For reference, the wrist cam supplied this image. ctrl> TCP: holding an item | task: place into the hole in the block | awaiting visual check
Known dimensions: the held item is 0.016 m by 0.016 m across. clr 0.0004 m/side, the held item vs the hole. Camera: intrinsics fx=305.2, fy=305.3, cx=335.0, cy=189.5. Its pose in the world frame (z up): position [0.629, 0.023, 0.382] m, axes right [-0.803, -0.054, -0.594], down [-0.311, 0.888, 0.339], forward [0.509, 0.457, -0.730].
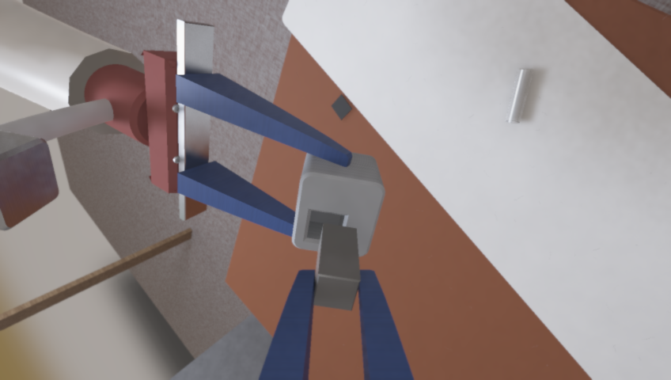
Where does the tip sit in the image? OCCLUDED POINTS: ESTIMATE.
(336, 238)

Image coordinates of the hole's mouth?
(325, 228)

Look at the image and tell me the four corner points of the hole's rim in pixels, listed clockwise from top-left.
(311, 211), (344, 217), (338, 244), (306, 239)

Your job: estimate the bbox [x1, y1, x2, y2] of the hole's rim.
[306, 211, 344, 244]

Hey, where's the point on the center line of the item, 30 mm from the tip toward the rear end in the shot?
(335, 283)

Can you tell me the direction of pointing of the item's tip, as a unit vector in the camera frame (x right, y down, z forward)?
[0.02, -0.45, 0.90]

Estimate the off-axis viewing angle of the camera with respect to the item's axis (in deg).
36°

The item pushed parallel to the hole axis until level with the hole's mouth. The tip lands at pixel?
(336, 231)

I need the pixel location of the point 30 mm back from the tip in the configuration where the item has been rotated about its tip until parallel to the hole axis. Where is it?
(337, 284)

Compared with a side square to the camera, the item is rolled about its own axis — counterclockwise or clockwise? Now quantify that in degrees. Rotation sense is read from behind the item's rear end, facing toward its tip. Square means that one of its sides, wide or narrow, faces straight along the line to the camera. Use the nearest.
clockwise, 9°

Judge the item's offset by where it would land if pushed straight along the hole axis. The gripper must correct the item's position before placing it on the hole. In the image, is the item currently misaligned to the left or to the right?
To the right

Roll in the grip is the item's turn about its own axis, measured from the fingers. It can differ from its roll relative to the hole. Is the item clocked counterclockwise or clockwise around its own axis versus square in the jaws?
clockwise

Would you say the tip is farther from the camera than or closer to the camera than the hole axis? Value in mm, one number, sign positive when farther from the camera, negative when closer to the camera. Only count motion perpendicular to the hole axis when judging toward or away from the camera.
1

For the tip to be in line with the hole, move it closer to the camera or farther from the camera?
closer

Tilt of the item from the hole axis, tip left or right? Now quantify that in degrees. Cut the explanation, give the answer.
right, 1°

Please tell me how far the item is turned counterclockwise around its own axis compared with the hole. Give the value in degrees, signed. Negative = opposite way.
0

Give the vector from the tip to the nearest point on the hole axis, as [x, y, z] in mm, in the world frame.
[4.8, -1.1, 3.5]

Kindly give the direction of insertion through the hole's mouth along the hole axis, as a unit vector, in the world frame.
[0.59, 0.00, -0.81]

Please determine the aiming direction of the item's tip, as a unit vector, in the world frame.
[0.58, 0.01, -0.82]
